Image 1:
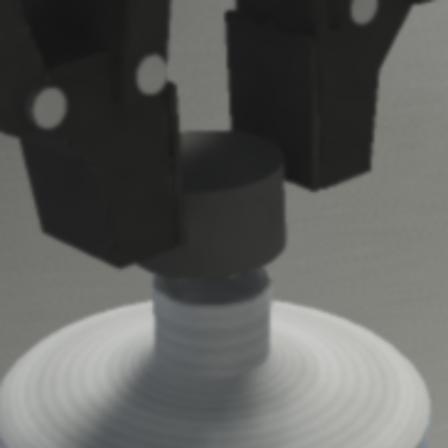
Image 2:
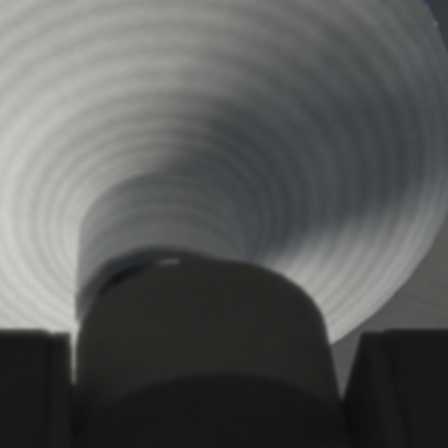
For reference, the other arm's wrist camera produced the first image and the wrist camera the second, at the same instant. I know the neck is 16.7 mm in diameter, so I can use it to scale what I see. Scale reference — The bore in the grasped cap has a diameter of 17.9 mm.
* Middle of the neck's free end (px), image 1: (211, 279)
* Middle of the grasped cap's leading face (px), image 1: (206, 246)
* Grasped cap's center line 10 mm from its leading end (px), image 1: (201, 177)
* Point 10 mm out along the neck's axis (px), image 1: (211, 213)
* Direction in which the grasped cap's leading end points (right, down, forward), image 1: [0.03, 0.83, 0.56]
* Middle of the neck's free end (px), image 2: (162, 315)
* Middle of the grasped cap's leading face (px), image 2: (199, 349)
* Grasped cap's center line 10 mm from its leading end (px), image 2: (207, 439)
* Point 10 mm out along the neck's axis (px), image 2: (165, 393)
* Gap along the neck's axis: 6.9 mm
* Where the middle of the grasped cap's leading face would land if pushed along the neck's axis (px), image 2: (196, 297)
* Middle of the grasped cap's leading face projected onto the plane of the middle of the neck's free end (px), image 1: (206, 291)
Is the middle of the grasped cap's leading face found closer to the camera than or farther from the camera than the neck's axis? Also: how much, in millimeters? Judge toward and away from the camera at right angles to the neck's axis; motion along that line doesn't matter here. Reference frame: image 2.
2.1 mm closer
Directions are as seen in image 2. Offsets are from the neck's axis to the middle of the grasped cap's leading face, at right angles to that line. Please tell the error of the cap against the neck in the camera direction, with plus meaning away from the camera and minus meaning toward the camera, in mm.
-2.1 mm
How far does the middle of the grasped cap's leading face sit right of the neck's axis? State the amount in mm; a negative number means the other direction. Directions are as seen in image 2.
3.2
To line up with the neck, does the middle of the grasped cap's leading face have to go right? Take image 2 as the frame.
No
